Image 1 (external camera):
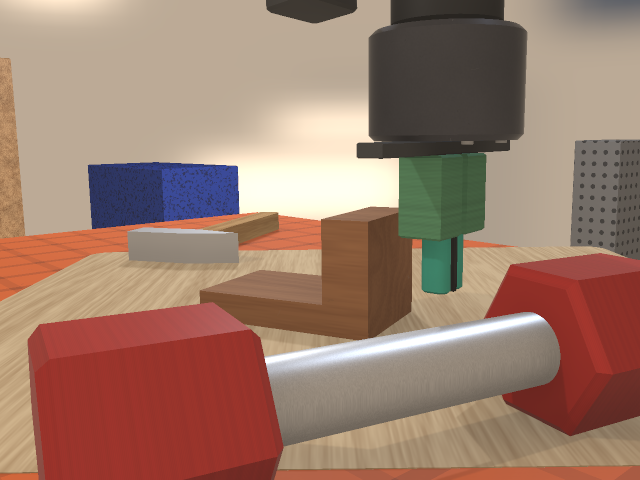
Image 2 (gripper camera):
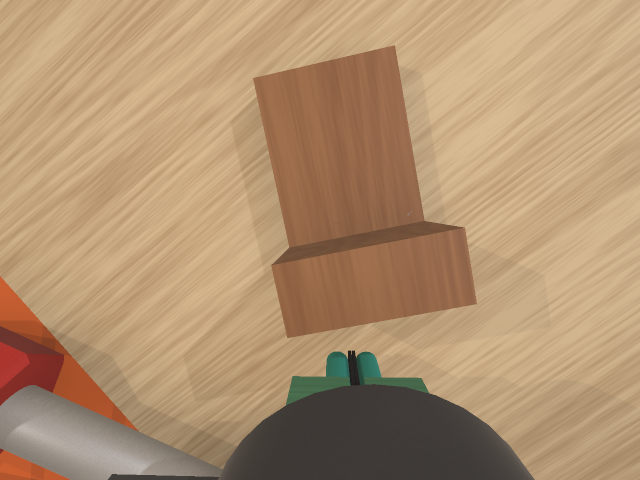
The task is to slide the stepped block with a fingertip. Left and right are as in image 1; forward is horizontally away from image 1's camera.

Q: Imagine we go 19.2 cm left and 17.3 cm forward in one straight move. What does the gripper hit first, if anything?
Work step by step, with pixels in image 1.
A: Path of the gripper's tip: [442, 289] to [131, 237]
Height above the table: 2.4 cm to 2.4 cm
After 1.6 cm, a finger hits the stepped block at [369, 232].
Answer: The stepped block
